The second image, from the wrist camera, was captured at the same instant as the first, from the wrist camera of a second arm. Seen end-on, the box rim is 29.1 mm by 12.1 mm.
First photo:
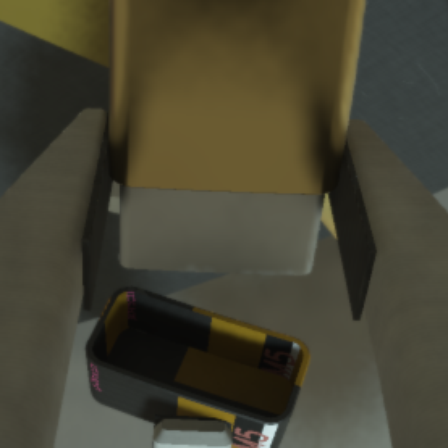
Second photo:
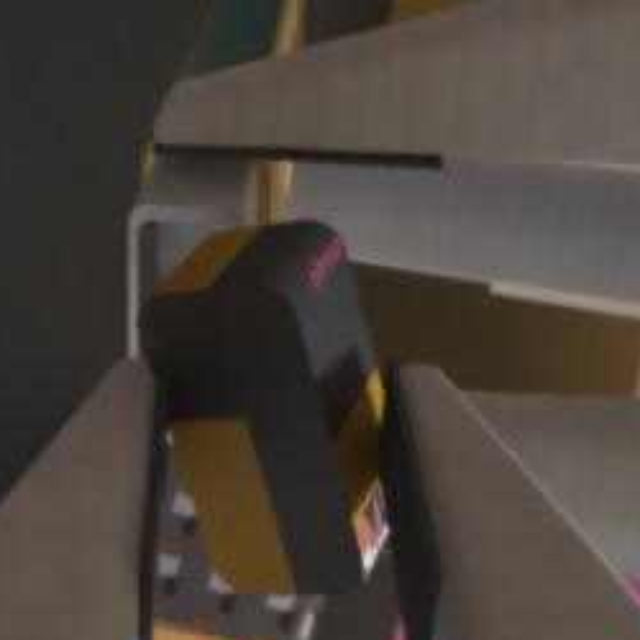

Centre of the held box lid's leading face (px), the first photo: (198, 353)
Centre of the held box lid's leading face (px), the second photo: (304, 374)

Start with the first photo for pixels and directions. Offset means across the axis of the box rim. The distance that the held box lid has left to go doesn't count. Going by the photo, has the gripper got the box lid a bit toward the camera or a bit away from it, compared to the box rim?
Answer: A bit toward the camera, 13.2 mm.

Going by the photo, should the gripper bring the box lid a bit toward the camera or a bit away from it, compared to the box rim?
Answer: A bit away from the camera, 13.2 mm.
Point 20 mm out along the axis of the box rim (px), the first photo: (207, 334)
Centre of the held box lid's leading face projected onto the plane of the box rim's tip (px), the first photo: (202, 305)

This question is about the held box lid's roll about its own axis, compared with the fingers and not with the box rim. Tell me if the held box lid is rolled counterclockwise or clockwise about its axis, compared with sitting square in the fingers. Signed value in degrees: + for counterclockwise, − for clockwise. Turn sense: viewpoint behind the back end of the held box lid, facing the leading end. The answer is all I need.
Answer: 18
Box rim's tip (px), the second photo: (185, 331)
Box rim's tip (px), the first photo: (215, 246)
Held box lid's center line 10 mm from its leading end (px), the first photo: (195, 380)

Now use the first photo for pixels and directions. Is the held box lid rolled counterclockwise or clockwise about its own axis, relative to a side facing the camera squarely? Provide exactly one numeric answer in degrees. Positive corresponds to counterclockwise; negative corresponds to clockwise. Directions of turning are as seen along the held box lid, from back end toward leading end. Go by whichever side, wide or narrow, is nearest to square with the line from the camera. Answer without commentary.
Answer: 14

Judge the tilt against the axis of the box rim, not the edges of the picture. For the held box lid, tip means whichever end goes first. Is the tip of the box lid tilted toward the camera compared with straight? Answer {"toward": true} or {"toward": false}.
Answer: {"toward": true}

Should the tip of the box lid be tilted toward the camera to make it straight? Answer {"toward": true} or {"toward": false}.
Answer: {"toward": false}
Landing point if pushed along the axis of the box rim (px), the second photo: (309, 325)

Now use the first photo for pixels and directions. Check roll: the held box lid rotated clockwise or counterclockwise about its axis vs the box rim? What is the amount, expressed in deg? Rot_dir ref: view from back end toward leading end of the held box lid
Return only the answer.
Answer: 18° counterclockwise
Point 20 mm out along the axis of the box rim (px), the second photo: (158, 432)

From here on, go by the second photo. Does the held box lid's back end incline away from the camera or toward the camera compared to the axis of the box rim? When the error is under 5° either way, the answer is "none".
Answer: none

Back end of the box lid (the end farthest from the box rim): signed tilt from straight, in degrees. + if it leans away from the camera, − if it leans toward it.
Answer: 2°
